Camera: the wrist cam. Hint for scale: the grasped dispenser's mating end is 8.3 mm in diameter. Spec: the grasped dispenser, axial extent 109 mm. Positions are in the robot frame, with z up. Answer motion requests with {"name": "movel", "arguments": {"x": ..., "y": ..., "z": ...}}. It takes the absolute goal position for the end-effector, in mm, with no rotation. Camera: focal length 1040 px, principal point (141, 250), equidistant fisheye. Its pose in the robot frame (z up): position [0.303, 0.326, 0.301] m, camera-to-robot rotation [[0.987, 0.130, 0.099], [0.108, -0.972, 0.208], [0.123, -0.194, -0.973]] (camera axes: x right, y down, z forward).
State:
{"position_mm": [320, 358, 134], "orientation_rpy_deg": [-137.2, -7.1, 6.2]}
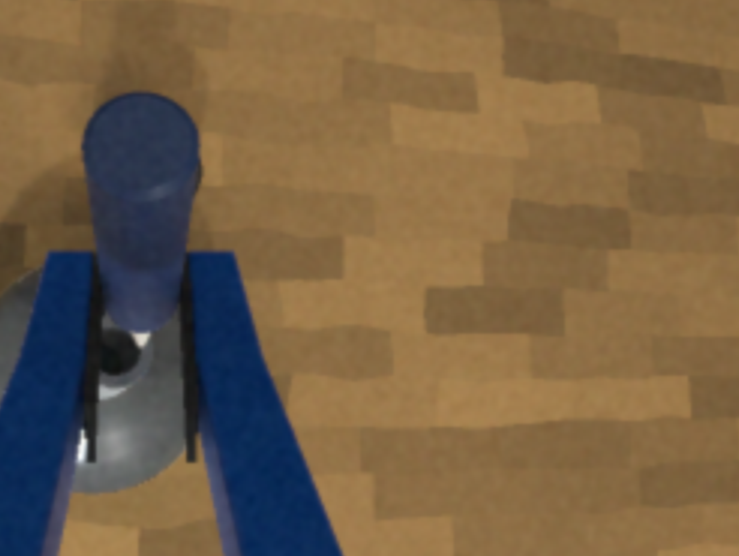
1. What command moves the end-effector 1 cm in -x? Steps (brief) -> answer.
Now at [320, 358, 134]
Move by [-10, 0, 0]
x: 320 - 10 = 310
y: 358 + 0 = 358
z: 134 + 0 = 134
Final answer: {"name": "movel", "arguments": {"x": 310, "y": 358, "z": 134}}
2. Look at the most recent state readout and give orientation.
[-137.2, -7.1, 6.2]
